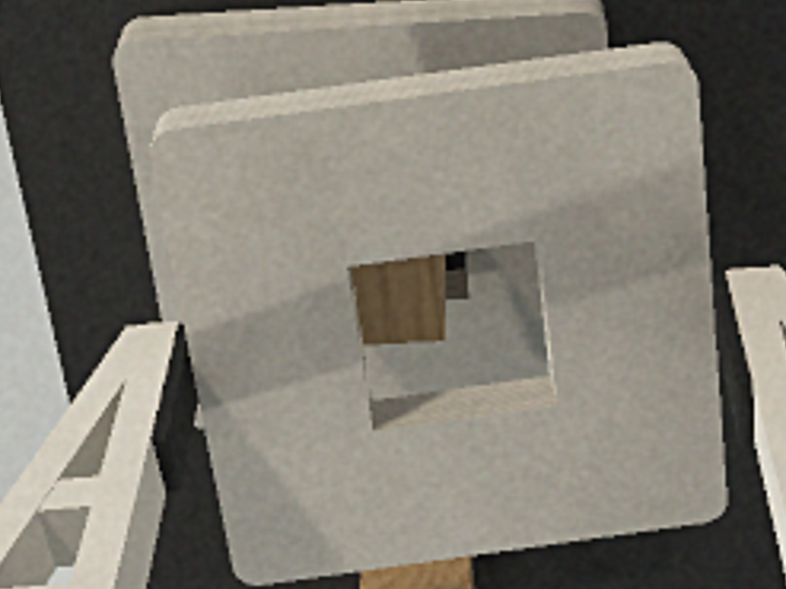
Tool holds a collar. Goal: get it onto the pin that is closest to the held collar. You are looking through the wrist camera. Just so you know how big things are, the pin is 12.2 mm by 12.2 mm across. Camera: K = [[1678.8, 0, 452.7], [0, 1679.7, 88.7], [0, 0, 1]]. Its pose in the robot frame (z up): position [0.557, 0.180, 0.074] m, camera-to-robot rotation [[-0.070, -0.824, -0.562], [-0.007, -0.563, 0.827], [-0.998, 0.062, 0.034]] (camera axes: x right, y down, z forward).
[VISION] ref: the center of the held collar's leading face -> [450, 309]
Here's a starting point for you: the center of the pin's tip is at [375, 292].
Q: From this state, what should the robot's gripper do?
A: Swing the collar's back end 3.5° to the left and 7.9° further from the camera, pivoting on its leading end. Roll it 2.5° clockwise, as seen from its back end. Move the collar 7.0 mm to the left and 1.9 mm further from the camera. Then push it straight on.
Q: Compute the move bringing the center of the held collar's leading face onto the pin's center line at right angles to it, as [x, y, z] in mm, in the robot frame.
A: [-1.1, -0.1, 7.2]
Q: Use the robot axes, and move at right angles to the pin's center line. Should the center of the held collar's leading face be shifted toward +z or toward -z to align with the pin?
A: +z
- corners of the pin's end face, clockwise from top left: [304, 242], [435, 235], [444, 340], [318, 348]
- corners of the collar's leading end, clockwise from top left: [151, 109], [684, 37], [716, 487], [239, 553]
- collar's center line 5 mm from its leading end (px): [454, 336]
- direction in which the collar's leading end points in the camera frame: [-0.07, -0.36, 0.93]
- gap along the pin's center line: 4.8 mm
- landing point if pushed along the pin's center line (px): [450, 278]
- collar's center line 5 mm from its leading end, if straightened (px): [450, 343]
